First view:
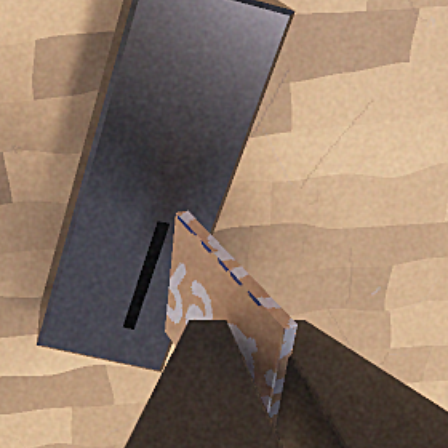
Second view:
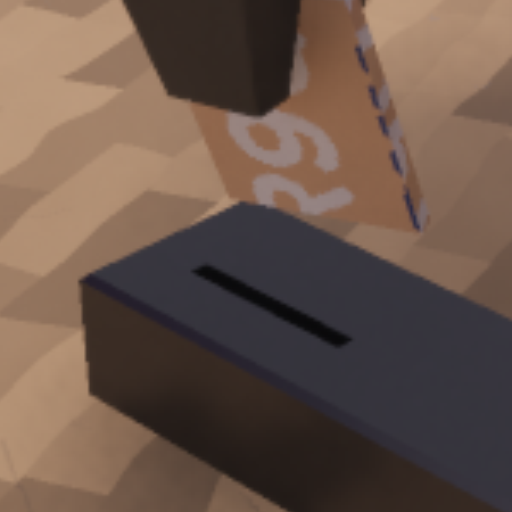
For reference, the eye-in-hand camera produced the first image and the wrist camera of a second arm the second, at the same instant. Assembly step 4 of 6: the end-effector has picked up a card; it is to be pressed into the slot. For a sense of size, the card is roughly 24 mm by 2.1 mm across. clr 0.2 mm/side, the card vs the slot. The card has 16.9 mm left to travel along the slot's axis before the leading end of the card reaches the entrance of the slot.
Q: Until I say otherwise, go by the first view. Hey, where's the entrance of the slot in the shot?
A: (145, 277)
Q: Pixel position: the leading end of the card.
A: (175, 273)
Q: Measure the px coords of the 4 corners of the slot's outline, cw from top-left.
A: (157, 220), (170, 223), (134, 329), (122, 327)
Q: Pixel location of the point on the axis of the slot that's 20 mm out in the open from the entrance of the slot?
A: (154, 333)
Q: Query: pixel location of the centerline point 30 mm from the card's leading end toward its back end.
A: (269, 388)
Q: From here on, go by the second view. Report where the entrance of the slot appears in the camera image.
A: (270, 304)
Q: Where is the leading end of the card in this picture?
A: (328, 210)
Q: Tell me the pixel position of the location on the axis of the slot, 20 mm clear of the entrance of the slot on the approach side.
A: (265, 152)
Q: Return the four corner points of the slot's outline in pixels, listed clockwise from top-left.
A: (190, 271), (206, 263), (354, 339), (338, 348)
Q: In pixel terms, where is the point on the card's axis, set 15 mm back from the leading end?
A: (290, 109)
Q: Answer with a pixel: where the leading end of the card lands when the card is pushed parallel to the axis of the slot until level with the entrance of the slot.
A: (330, 341)
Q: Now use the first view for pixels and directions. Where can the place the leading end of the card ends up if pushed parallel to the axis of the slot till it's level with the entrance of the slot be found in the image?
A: (165, 231)
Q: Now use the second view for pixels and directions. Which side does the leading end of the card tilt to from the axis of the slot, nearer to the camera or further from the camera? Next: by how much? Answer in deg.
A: Further, 14°
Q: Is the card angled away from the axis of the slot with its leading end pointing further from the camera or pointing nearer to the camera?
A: Further
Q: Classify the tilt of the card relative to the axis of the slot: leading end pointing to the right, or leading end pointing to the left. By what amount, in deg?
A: Right, 15°
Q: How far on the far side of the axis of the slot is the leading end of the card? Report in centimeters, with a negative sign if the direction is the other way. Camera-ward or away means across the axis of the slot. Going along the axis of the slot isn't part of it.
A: -0.82
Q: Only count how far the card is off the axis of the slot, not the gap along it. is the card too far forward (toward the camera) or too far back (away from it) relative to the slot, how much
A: too far forward, 8.2 mm
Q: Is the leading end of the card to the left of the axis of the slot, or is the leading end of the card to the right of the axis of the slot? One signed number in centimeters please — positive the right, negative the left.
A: 0.66
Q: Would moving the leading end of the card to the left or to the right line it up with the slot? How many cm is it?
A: Left, 0.66 cm
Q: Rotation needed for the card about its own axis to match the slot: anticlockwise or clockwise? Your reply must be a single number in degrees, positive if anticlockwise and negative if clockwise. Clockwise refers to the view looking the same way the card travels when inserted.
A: -14
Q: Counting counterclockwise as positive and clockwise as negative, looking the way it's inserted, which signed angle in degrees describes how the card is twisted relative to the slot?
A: 14°
